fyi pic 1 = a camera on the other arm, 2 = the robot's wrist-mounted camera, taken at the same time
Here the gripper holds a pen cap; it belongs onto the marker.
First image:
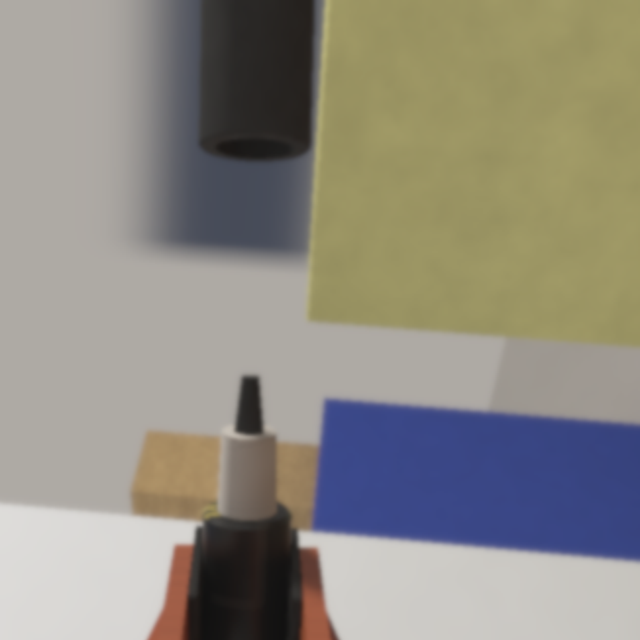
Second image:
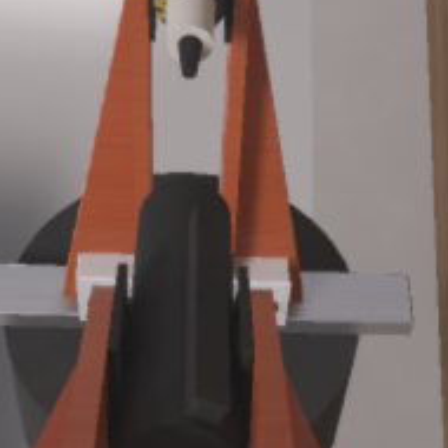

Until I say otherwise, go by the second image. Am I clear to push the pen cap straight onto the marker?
Not yet. Swing the pen cap's back end 15° away from the camera, pivoting on its leading end. Shift the pen cap 4 mm toward the camera. Then push it straight on.
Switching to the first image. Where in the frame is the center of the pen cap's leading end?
(254, 148)
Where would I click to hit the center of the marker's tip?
(250, 376)
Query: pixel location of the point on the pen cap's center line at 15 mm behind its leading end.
(257, 11)
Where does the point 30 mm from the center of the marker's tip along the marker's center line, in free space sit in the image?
(256, 124)
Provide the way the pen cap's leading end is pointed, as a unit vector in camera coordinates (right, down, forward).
[-0.02, 1.00, 0.09]
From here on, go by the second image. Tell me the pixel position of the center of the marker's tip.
(189, 73)
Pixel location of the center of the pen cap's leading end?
(184, 219)
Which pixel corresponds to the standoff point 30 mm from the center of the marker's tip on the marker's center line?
(186, 209)
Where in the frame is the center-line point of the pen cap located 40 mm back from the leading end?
(179, 401)
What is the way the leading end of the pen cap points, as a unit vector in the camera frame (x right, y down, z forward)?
[0.00, -0.51, 0.86]
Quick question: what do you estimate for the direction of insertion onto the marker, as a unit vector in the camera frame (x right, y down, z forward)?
[0.00, -0.71, 0.71]
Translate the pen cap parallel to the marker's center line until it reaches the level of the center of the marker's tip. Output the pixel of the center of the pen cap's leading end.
(187, 96)
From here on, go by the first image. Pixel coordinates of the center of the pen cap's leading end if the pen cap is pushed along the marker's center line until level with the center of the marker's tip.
(249, 384)
